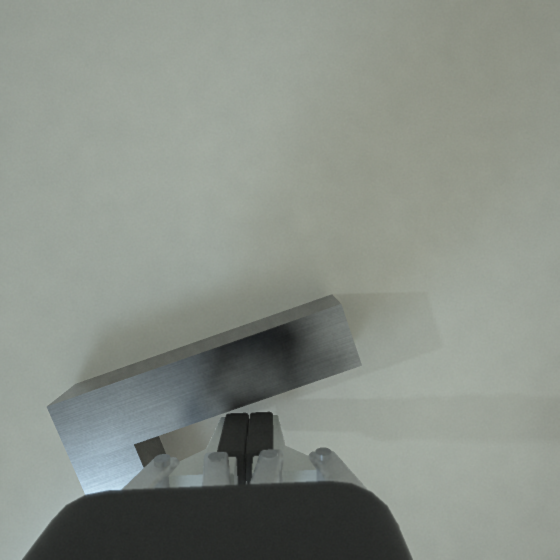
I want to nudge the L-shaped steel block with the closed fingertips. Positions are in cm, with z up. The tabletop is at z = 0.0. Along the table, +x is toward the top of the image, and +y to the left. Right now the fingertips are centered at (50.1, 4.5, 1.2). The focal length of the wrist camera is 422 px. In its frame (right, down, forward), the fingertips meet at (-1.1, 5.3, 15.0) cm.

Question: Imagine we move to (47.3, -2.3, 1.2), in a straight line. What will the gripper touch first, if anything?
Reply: Nothing

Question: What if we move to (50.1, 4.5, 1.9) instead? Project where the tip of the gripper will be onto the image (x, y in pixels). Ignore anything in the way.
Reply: (251, 437)

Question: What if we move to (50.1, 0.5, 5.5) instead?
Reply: (400, 503)
